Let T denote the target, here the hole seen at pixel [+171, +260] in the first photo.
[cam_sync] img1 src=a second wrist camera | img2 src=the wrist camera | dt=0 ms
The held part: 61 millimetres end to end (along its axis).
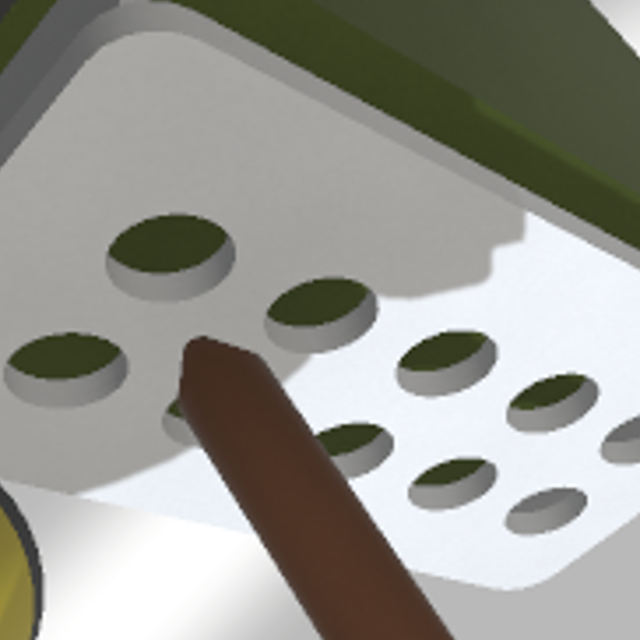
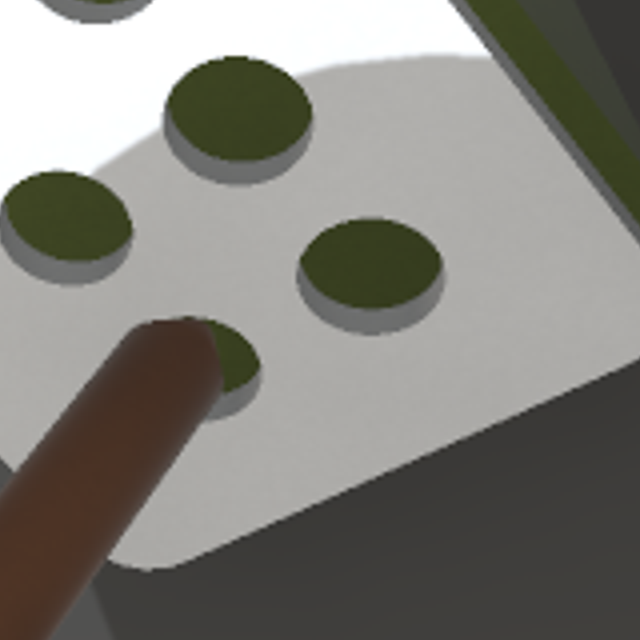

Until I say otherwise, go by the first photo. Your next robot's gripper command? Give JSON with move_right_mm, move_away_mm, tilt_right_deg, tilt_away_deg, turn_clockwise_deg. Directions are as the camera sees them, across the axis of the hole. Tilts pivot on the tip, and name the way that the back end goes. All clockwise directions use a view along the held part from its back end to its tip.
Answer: {"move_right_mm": -0.7, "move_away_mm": -7.1, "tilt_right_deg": -17, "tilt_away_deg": 1, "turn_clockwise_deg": 0}
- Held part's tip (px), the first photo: [197, 347]
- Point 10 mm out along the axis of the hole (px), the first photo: [188, 349]
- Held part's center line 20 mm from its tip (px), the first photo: [304, 510]
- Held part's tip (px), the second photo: [196, 333]
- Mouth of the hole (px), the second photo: [194, 370]
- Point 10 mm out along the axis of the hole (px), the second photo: [181, 448]
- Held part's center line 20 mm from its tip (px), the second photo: [85, 482]
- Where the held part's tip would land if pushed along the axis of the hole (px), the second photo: [202, 301]
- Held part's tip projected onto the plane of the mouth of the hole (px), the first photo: [190, 311]
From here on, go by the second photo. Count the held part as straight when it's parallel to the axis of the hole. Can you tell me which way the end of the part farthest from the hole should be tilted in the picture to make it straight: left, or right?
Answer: Right
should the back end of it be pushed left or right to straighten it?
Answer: right
